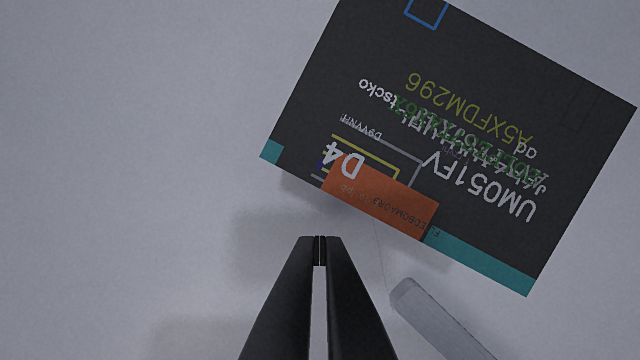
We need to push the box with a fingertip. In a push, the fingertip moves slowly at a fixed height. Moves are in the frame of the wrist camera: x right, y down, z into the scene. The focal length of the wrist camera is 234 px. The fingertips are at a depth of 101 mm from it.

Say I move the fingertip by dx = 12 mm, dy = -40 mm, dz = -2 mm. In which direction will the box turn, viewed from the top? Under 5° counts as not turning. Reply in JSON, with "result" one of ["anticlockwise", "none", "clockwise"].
{"result": "clockwise"}
